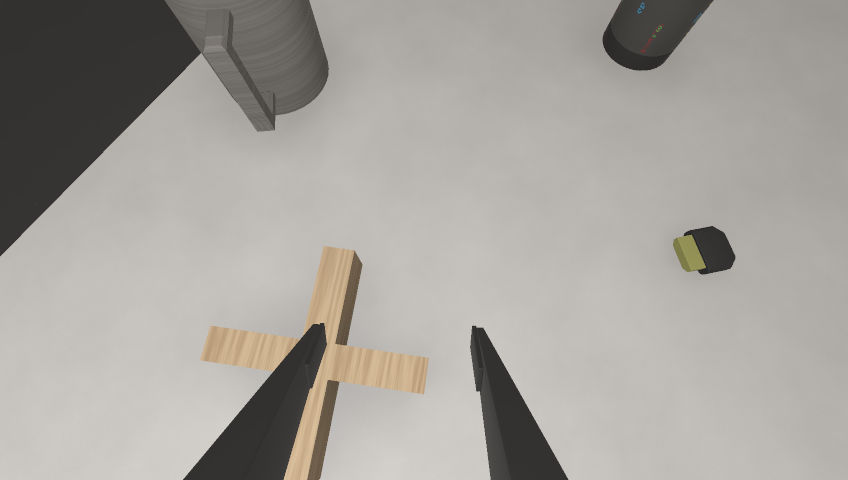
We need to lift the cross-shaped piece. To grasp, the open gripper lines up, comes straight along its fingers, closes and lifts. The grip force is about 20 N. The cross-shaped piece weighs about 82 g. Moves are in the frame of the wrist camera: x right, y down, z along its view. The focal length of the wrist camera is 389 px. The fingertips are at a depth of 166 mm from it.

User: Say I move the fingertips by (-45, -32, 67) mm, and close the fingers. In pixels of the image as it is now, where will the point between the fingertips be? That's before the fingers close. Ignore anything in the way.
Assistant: (331, 254)

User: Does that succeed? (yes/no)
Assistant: yes
